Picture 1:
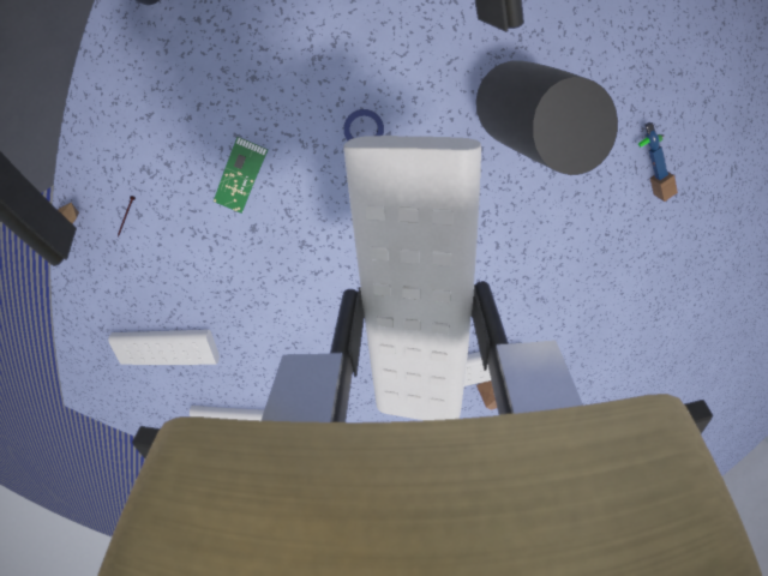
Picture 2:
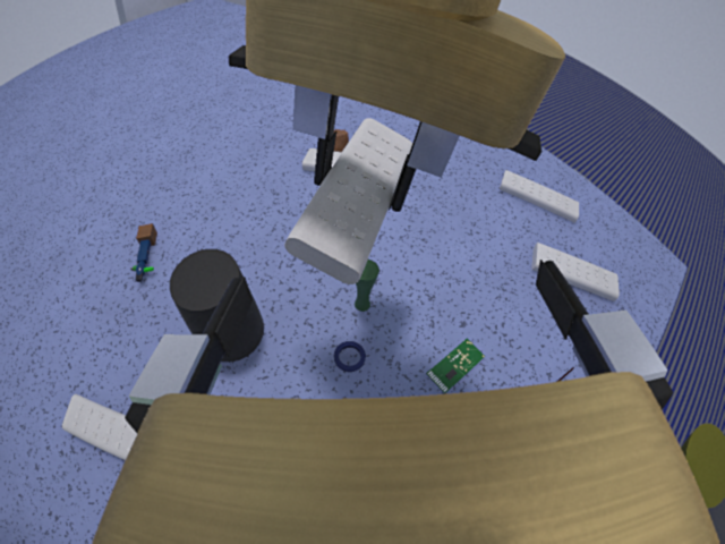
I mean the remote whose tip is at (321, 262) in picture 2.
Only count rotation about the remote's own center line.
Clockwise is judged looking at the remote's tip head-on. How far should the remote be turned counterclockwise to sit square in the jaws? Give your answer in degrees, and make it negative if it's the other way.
+14

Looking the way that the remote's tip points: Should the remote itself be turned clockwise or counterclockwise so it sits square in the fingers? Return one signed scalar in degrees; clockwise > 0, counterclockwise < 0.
+14

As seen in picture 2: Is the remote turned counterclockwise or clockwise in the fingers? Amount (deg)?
14 deg clockwise

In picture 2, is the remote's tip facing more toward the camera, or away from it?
toward

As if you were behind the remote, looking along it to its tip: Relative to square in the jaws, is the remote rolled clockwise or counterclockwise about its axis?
counterclockwise
